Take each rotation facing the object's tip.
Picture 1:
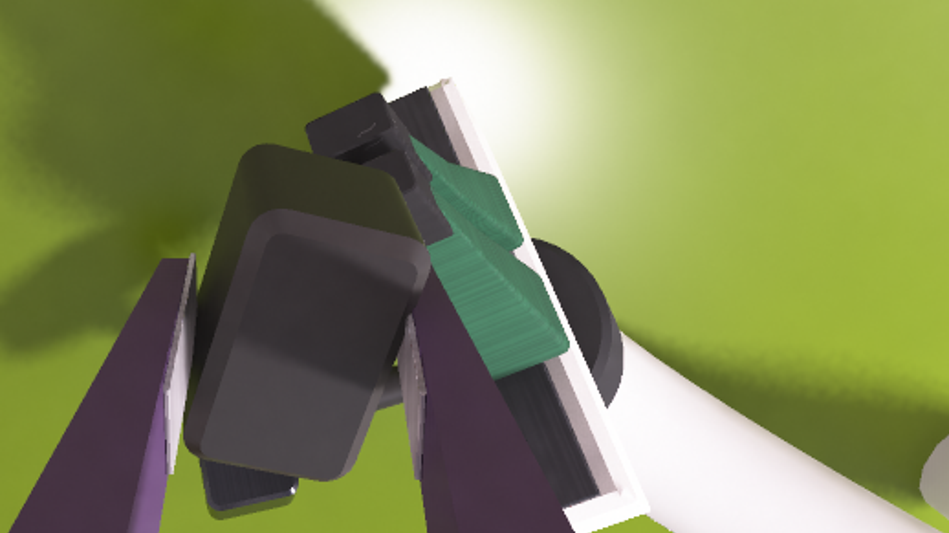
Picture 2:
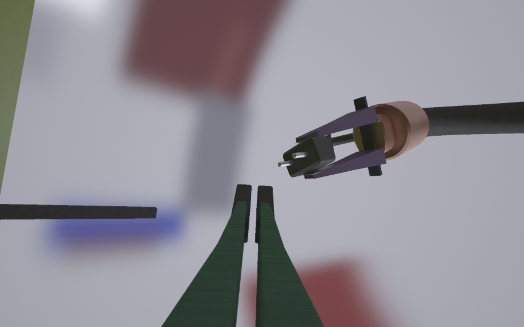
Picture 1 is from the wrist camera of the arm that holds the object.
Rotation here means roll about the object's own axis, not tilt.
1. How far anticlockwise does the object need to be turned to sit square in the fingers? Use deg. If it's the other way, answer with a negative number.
-17
